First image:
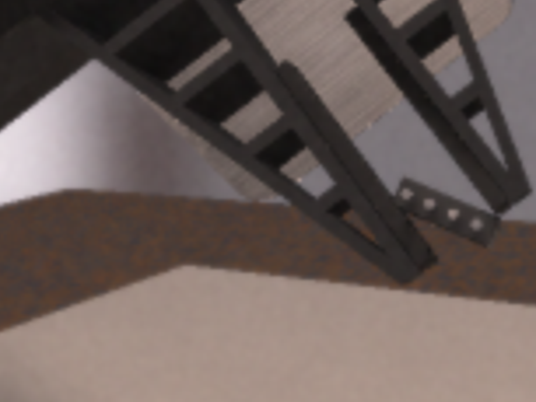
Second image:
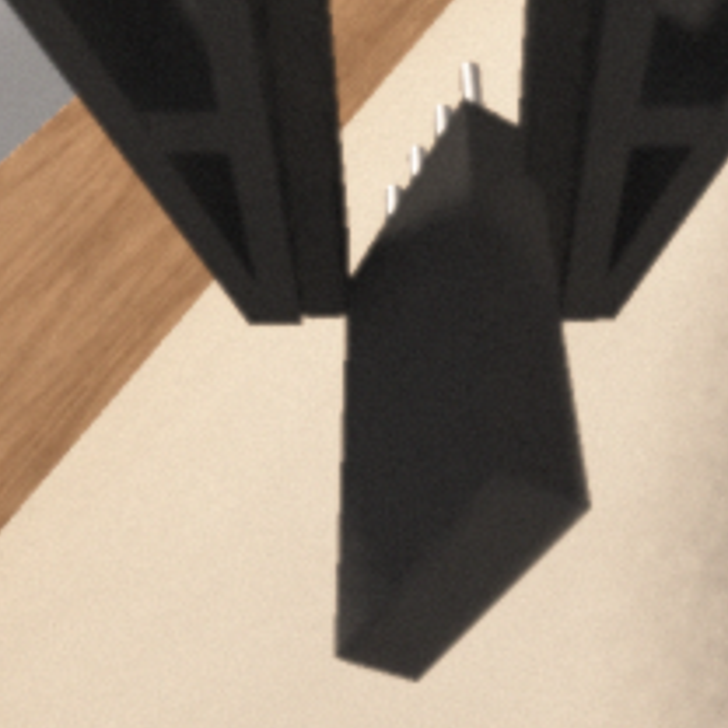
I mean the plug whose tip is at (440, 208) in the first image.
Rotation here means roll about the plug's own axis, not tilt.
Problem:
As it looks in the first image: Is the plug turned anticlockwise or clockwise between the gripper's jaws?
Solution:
anticlockwise

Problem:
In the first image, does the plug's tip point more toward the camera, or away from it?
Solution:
toward

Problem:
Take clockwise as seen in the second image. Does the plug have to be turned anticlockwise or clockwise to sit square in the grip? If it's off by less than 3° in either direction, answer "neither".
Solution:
anticlockwise
